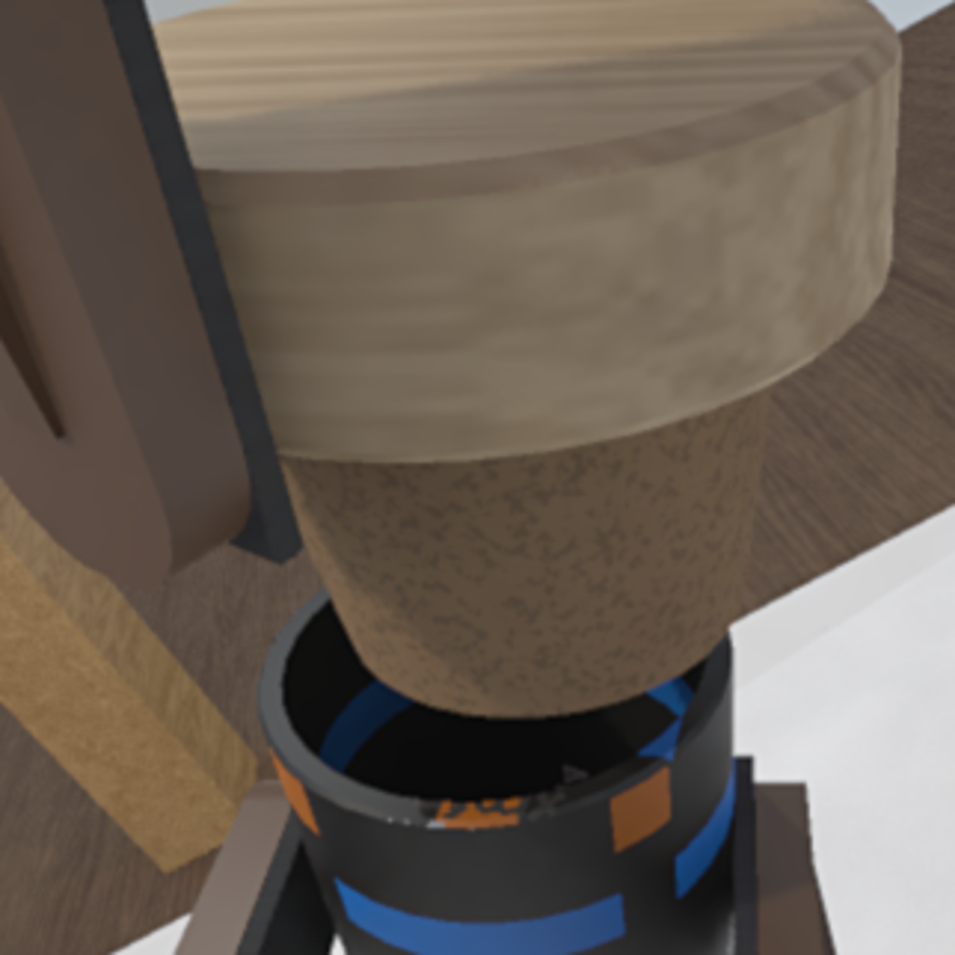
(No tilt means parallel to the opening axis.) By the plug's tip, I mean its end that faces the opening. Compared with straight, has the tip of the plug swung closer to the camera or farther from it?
closer
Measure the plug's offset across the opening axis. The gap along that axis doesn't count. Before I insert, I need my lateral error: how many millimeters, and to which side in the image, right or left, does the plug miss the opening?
4.4 mm, right
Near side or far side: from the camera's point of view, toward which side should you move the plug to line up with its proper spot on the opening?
Far side
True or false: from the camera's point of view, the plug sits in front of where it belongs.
True
